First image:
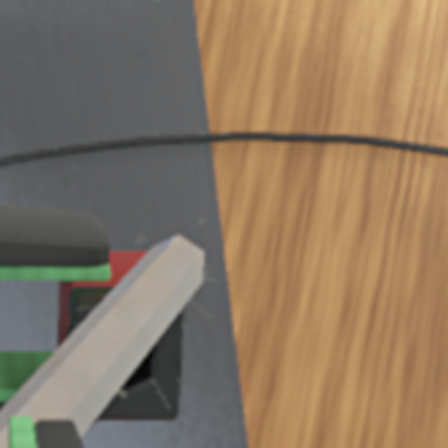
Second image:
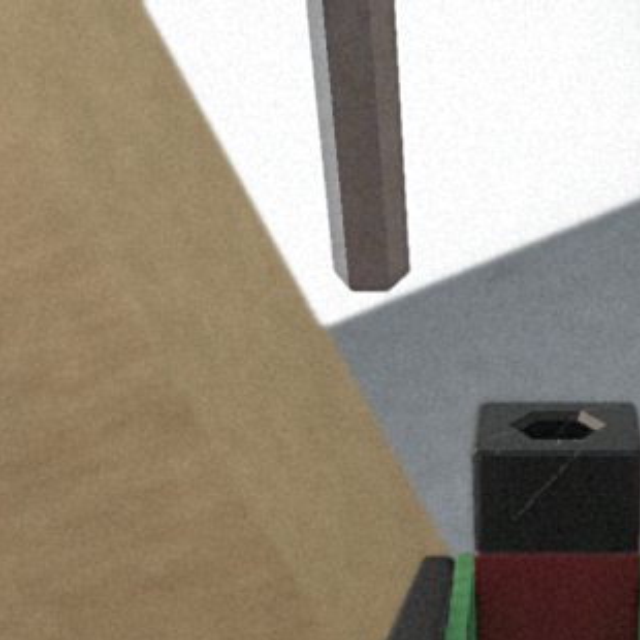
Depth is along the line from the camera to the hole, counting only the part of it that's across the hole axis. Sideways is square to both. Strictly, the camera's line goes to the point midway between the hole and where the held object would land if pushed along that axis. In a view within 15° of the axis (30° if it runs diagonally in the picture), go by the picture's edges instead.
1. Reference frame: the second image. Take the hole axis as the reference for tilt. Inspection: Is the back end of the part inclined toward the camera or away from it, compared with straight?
The back end is inclined 20° toward the camera.
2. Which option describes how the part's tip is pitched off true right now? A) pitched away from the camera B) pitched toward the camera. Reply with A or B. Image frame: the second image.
A
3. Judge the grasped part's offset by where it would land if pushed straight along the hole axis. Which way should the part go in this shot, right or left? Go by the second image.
It should go right.
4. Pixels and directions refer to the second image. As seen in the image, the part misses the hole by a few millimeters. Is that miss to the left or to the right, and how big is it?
To the left, 15.5 mm
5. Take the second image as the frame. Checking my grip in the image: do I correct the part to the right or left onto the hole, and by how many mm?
Right, 15.5 mm
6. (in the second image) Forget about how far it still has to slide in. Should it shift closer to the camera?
Yes
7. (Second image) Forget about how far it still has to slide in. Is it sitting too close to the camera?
No
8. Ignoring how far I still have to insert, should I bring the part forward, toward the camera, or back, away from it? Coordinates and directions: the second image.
I should bring it forward.
